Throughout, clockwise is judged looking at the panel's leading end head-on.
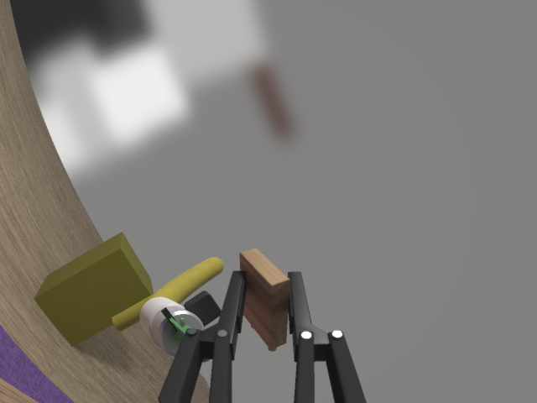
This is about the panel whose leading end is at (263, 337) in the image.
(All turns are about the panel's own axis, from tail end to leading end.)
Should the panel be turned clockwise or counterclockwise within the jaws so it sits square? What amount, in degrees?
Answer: counterclockwise, 31 degrees
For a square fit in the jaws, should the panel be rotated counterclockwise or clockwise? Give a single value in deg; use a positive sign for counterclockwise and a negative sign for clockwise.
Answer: 31
